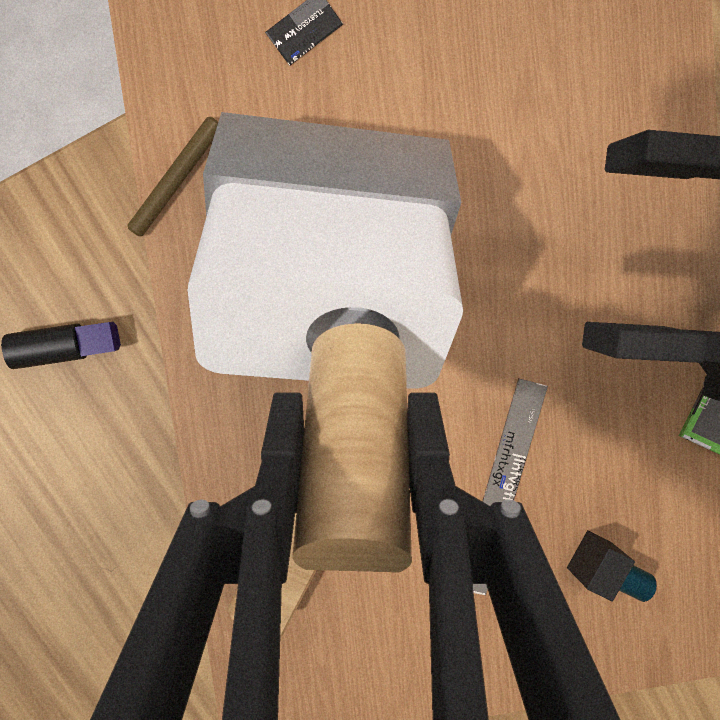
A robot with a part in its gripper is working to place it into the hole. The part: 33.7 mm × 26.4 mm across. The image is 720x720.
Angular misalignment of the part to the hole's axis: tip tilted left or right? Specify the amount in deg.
right, 2 degrees
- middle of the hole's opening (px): (352, 340)
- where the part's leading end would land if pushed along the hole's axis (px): (358, 339)
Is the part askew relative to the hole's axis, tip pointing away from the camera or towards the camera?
towards
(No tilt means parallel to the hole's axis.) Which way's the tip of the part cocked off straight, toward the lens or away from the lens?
Toward
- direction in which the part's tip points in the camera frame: [0.03, -0.79, 0.61]
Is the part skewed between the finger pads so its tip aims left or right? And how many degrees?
right, 2 degrees
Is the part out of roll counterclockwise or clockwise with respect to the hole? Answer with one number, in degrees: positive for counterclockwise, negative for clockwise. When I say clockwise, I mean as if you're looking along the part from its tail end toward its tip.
7
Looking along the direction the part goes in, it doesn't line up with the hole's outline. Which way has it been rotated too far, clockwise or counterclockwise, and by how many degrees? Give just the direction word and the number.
counterclockwise 7
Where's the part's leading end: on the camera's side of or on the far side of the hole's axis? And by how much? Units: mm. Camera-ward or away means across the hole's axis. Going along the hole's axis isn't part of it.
camera's side, 1 mm
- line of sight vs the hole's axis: 48 degrees
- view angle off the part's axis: 52 degrees
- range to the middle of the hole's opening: 21.5 cm
